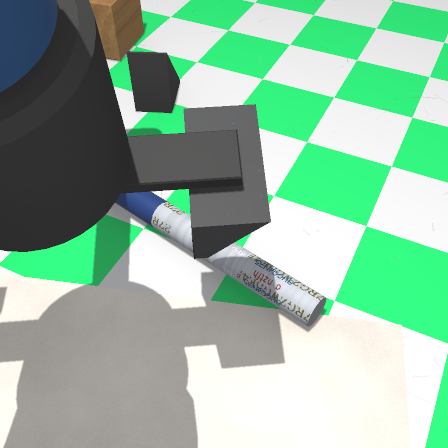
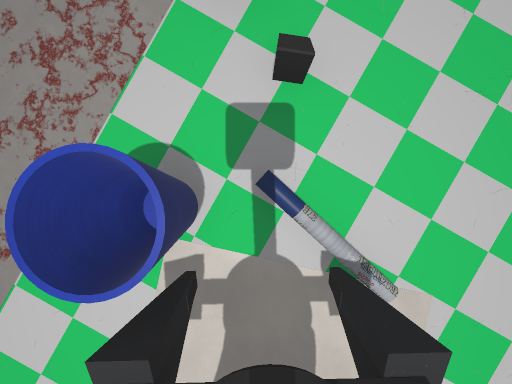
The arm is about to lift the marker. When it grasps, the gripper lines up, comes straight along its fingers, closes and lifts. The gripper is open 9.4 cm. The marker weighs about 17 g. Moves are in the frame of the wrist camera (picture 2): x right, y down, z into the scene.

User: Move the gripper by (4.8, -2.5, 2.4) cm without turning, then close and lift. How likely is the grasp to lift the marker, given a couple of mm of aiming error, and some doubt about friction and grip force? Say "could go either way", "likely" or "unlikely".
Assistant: could go either way

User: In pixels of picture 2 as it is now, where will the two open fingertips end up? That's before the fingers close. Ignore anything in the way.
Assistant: (263, 236) and (380, 233)
